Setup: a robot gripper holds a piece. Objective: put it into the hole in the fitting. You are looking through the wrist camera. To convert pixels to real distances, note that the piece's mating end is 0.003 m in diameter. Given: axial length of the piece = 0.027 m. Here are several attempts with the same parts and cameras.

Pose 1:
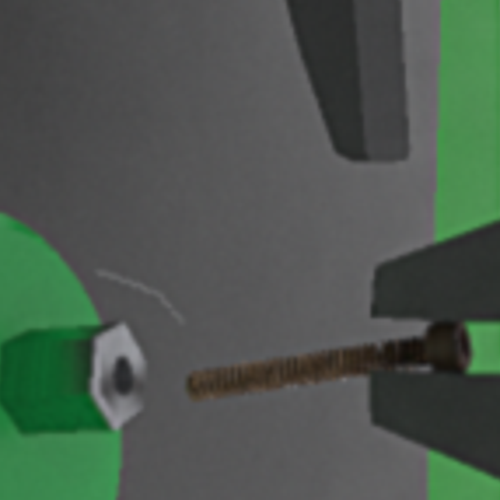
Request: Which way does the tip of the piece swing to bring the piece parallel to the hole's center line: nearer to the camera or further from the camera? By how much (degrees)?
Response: Nearer, 5 degrees

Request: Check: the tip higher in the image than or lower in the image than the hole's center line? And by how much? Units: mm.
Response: Lower, 1 mm

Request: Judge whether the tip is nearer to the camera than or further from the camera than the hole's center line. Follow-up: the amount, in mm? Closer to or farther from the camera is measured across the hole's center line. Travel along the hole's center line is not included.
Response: Further, 9 mm

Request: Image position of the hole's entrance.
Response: [123, 376]

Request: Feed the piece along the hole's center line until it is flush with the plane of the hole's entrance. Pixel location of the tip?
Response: [172, 387]

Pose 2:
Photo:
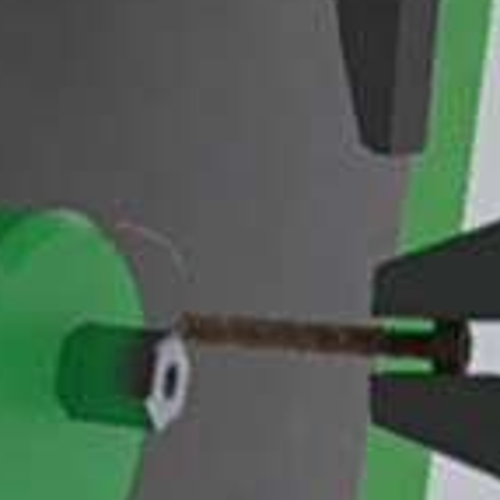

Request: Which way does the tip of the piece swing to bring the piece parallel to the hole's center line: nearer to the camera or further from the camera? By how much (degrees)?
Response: Nearer, 4 degrees

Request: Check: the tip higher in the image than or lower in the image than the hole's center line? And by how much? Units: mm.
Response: Higher, 5 mm

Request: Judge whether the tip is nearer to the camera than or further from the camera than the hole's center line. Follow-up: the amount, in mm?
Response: Nearer, 3 mm

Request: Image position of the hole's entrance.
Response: [171, 381]

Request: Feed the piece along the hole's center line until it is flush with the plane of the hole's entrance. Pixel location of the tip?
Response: [166, 325]

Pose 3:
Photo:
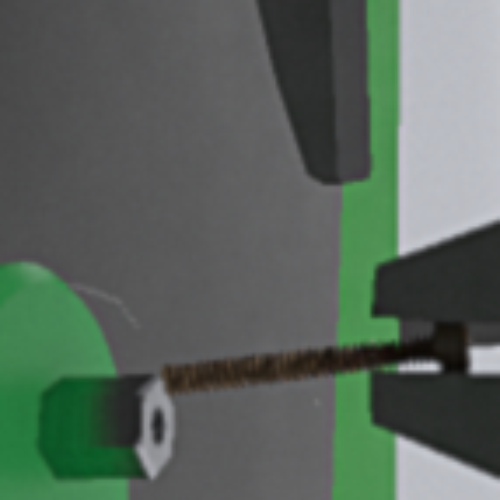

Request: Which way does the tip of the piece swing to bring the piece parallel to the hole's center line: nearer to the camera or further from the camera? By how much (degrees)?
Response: Further, 5 degrees

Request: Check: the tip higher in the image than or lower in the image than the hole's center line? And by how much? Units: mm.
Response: Higher, 4 mm

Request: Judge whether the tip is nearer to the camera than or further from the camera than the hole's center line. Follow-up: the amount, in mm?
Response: Nearer, 3 mm

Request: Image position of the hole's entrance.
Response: [158, 426]

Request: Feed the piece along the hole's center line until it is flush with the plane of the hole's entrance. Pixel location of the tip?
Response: [145, 381]

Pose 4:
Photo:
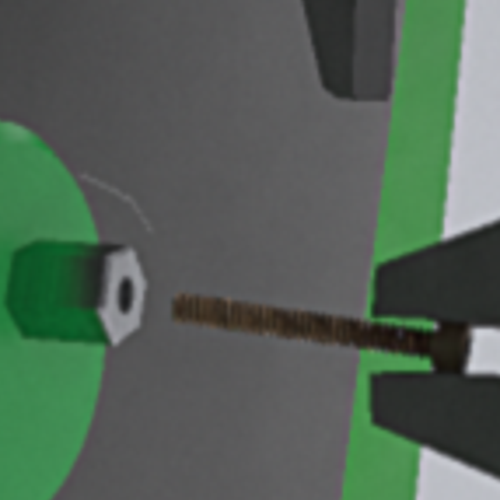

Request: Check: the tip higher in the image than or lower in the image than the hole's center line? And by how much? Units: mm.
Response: Lower, 1 mm

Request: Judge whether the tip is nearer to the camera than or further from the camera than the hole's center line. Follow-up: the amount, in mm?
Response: Nearer, 1 mm

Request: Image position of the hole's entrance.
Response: [125, 295]

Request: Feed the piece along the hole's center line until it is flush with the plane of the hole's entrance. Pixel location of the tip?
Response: [119, 303]

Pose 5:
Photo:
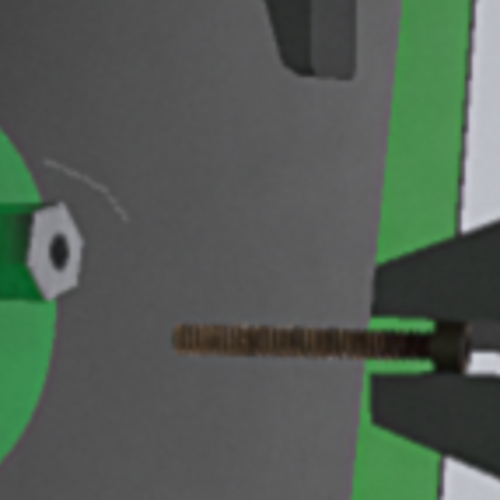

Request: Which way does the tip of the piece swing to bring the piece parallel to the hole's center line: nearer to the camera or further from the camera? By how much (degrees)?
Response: 0 degrees

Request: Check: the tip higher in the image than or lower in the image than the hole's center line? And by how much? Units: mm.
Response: Lower, 8 mm

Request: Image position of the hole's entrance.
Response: [59, 252]

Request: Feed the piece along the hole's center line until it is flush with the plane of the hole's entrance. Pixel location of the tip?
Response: [58, 335]

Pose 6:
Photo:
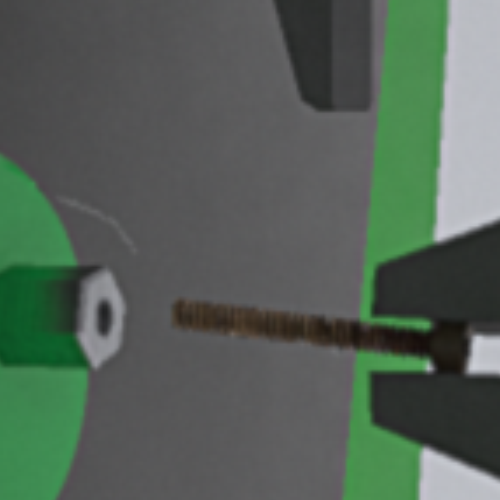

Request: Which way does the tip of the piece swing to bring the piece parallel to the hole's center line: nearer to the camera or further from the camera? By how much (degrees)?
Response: 0 degrees

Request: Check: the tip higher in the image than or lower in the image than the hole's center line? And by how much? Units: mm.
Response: Higher, 1 mm

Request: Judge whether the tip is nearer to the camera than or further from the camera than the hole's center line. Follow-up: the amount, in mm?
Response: Further, 1 mm

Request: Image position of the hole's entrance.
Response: [104, 317]

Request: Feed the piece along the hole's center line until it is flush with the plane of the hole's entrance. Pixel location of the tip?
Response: [108, 311]
